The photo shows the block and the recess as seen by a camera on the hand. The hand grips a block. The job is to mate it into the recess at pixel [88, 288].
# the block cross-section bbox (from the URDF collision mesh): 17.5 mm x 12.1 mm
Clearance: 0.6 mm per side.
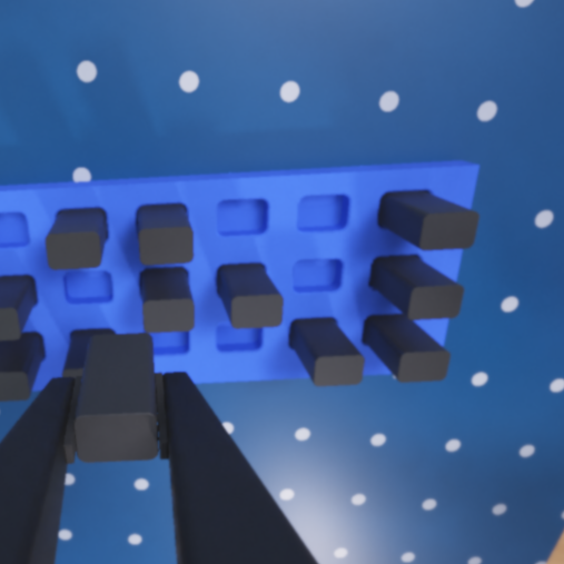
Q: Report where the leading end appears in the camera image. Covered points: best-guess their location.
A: (121, 353)
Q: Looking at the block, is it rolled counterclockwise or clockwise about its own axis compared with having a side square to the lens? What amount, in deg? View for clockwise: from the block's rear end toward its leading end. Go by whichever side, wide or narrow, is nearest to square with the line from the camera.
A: 7° counterclockwise
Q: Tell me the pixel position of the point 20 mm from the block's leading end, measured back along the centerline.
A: (119, 391)
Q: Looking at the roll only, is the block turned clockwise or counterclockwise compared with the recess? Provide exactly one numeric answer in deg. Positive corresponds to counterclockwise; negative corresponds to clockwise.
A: 0
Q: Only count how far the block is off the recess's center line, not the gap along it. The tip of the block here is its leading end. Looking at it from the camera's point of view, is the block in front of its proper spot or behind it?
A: front
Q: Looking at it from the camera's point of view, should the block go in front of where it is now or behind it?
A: behind
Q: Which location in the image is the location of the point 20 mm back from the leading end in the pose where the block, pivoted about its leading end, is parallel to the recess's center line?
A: (119, 391)
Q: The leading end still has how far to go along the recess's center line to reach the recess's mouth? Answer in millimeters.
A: 67 mm
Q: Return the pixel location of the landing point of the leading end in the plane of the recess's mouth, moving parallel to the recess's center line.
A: (125, 273)
